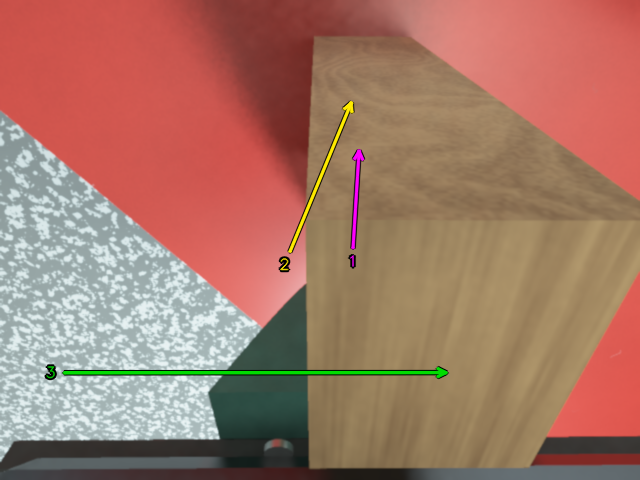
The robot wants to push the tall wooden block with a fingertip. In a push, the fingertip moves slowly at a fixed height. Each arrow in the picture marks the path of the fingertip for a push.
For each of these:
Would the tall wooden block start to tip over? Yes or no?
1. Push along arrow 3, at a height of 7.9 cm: Yes
